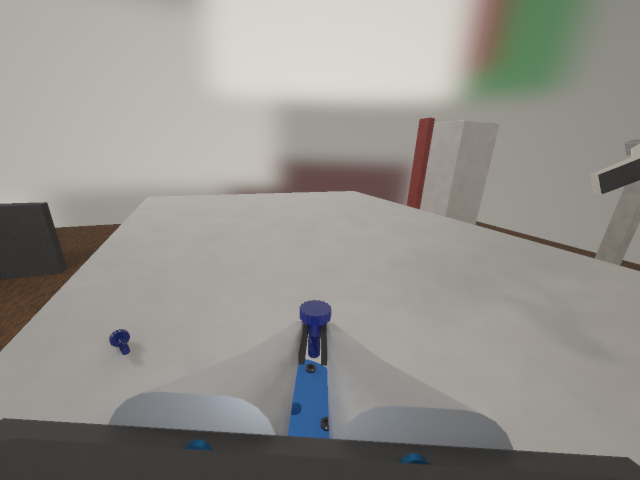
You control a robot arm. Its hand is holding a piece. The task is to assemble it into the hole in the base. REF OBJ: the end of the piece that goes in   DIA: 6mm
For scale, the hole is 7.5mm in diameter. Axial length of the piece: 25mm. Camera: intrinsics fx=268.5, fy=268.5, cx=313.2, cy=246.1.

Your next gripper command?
Swing the piece's rear end 2° toward the camera, pivoting on its tip. Move the piece 8.9 mm left and 2.5 mm away from the camera. Then slide it straight in.
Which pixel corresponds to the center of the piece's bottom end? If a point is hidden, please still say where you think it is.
(313, 354)
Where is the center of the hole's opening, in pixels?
(294, 408)
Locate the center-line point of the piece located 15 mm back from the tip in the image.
(314, 327)
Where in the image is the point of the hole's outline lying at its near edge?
(294, 415)
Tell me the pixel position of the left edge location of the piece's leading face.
(307, 354)
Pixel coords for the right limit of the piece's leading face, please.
(320, 354)
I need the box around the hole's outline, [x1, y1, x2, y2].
[287, 402, 301, 414]
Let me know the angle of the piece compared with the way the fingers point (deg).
77
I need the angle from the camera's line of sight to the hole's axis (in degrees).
39
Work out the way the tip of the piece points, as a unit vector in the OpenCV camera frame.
[-0.03, 0.95, 0.30]
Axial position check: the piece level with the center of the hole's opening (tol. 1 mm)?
no
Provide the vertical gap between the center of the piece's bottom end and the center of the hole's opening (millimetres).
38.2
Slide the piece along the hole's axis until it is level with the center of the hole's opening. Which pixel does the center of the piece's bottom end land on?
(311, 413)
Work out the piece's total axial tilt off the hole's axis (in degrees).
2
